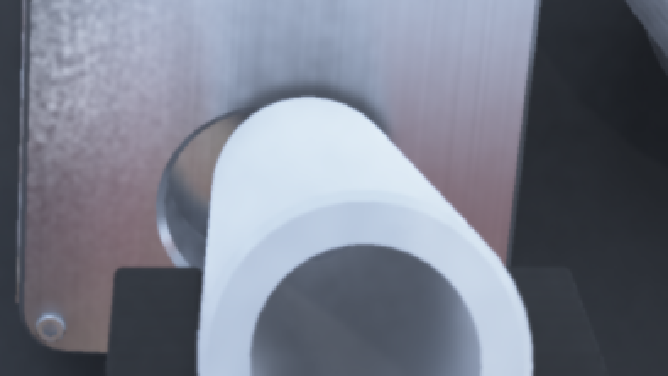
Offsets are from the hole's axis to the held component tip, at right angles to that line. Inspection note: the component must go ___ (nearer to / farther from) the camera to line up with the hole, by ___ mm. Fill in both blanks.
Farther from, 5 mm

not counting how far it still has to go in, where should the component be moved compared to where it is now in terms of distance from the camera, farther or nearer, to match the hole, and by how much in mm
farther, 5 mm

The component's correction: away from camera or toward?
Away from the camera.

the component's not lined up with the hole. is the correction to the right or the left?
to the left

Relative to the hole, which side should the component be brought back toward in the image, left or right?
Left

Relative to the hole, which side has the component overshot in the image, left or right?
Right

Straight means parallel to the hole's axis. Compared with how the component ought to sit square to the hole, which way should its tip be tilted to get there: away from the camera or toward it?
Toward it

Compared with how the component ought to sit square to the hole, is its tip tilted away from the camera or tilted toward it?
Away from the camera
